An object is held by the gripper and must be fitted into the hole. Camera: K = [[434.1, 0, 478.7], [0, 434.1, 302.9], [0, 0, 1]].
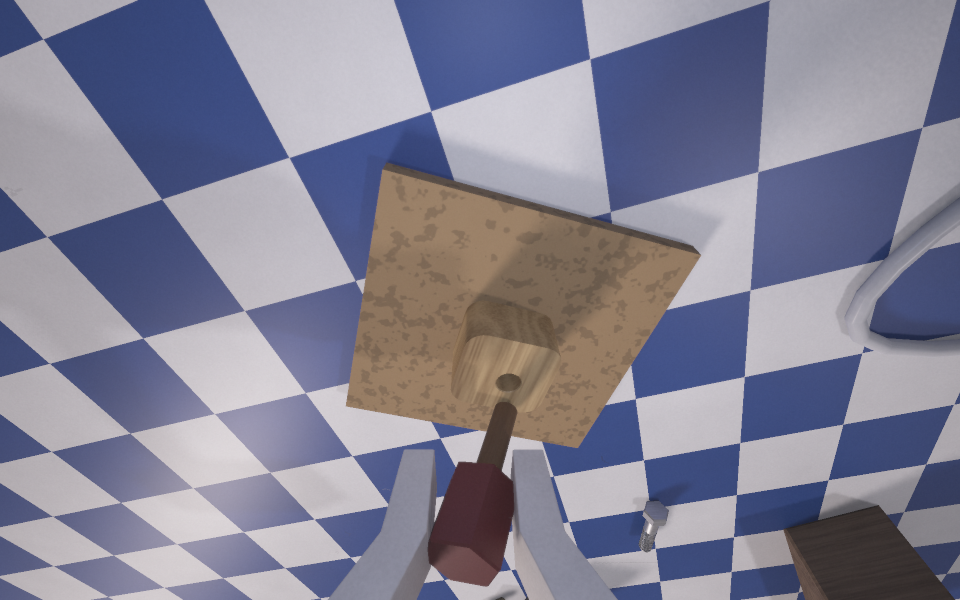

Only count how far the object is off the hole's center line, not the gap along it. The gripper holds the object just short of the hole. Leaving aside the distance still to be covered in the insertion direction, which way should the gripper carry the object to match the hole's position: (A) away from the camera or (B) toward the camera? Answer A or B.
B

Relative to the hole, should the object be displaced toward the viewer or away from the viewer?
Toward the viewer

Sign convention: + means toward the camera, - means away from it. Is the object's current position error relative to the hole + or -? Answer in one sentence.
The error is -.

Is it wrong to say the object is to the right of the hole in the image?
Yes

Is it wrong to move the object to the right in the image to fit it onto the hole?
No

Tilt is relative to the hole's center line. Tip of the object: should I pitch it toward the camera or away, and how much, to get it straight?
Toward, 2°

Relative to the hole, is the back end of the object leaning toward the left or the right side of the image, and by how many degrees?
Toward the left side, 16 degrees
